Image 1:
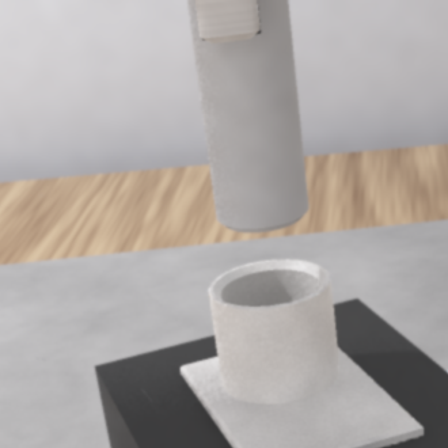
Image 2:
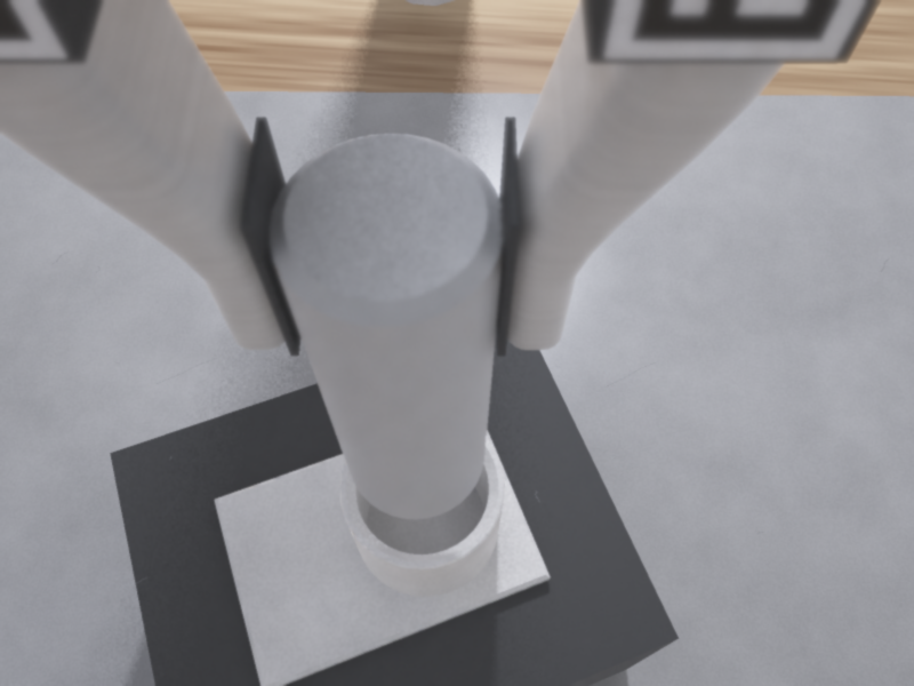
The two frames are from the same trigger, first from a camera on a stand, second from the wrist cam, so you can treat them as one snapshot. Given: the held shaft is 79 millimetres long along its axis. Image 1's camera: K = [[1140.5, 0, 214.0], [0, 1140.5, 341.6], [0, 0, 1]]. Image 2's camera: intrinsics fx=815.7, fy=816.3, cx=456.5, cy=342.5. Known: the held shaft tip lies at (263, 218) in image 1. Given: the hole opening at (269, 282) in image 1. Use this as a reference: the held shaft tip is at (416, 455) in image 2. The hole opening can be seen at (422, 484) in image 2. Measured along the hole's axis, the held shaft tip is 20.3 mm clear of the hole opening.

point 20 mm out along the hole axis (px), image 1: (261, 219)
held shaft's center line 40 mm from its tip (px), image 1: (247, 80)
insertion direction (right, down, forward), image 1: [0.13, 0.89, 0.43]
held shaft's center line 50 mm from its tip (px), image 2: (401, 336)
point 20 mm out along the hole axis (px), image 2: (418, 453)
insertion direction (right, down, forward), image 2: [0.00, 0.46, 0.89]
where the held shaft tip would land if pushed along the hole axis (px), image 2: (420, 487)
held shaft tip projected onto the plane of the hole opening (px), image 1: (270, 282)

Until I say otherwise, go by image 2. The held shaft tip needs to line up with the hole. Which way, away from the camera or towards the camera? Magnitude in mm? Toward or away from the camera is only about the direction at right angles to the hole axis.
away, 0.5 mm

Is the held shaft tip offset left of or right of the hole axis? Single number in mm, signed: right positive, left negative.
-0.4

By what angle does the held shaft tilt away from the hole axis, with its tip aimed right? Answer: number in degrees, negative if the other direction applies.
0
